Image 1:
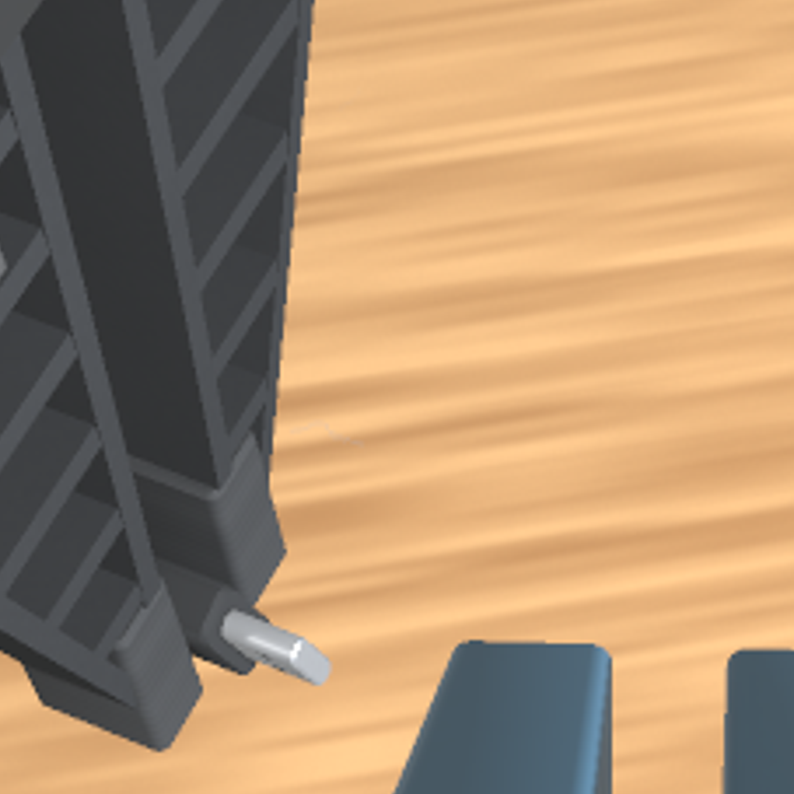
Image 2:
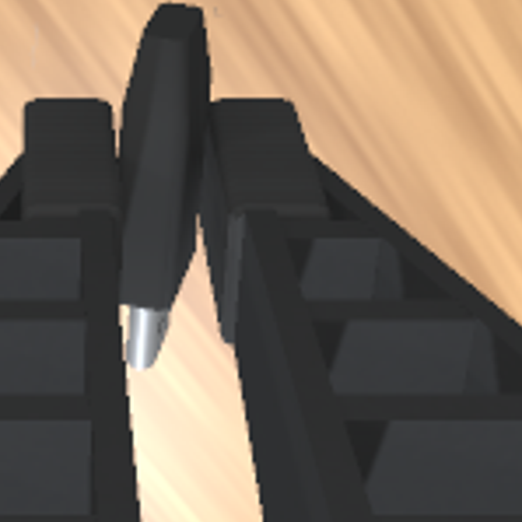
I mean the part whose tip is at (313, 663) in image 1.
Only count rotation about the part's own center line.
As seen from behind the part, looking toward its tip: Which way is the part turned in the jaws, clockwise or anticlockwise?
clockwise
